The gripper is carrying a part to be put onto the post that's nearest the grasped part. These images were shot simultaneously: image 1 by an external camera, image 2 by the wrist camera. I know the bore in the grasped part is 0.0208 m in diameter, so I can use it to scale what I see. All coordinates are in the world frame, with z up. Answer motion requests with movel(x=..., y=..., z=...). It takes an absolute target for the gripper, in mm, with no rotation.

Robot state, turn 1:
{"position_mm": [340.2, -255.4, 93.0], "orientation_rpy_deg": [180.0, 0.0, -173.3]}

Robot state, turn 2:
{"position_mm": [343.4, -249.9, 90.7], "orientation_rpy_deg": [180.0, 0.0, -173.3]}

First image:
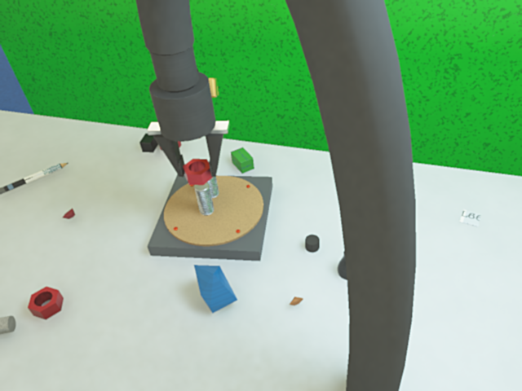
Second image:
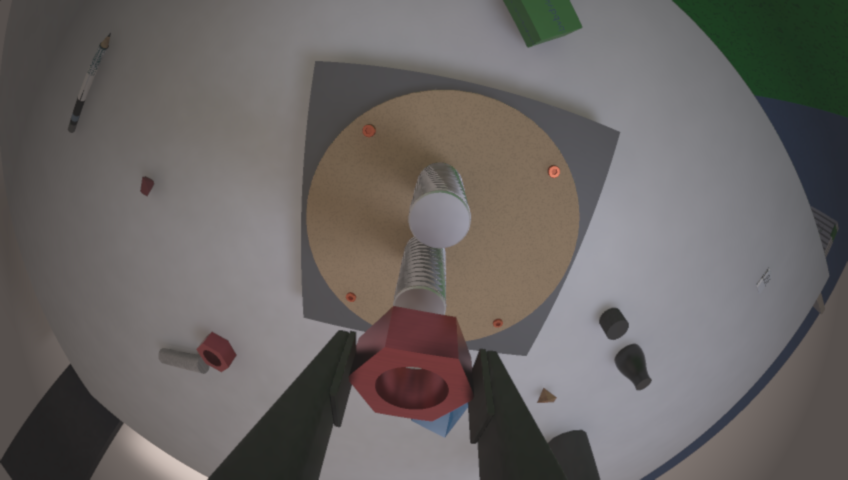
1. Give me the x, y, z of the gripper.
[343.4, -249.9, 90.7]
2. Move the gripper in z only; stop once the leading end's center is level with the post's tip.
movel(x=343.4, y=-249.9, z=73.4)
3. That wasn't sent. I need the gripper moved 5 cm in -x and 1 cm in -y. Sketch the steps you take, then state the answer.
Now at [343.4, -249.9, 90.7]
Move by [-50.0, -10.0, 0.0]
x: 343.4 - 50.0 = 293.4
y: -249.9 - 10.0 = -259.9
z: 90.7 + 0.0 = 90.7
Final answer: movel(x=293.4, y=-259.9, z=90.7)
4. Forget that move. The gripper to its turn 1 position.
movel(x=340.2, y=-255.4, z=93.0)
